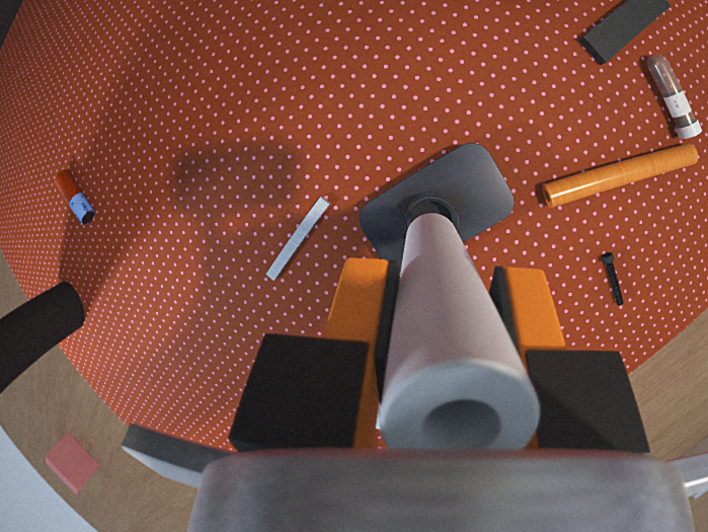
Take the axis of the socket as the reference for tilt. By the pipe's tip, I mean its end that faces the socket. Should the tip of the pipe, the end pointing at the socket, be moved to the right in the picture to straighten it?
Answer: Yes
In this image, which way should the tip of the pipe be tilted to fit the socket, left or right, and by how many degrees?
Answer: Right, 2 degrees
